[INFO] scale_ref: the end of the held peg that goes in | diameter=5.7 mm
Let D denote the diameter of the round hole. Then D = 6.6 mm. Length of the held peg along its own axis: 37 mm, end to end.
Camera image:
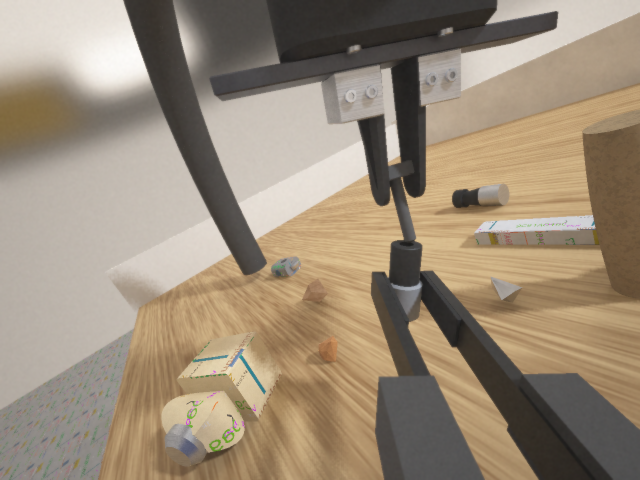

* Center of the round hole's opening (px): [406, 244]
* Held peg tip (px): [410, 241]
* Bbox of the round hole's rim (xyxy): [399, 241, 413, 246]
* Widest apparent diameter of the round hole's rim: 15 px
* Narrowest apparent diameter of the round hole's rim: 4 px
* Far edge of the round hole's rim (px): [406, 242]
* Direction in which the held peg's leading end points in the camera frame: [0.29, 0.95, 0.14]
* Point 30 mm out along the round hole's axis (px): [411, 179]
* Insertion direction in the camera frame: [0.02, 0.95, 0.30]
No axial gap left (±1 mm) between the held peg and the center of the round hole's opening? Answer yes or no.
Yes
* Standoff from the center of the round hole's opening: 1 mm
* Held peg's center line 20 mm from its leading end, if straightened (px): [414, 199]
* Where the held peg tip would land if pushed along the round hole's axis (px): [410, 242]
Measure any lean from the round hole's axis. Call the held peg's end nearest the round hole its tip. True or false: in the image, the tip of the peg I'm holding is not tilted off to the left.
True
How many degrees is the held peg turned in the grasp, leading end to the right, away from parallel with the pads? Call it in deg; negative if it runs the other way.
3
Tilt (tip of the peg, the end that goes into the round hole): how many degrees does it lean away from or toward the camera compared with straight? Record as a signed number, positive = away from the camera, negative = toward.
-4°
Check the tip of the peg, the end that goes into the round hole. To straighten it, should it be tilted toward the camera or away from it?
Away from it
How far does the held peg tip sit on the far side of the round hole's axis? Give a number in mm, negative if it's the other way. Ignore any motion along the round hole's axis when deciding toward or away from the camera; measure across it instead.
2
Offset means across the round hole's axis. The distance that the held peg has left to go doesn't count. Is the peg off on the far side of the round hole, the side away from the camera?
Yes
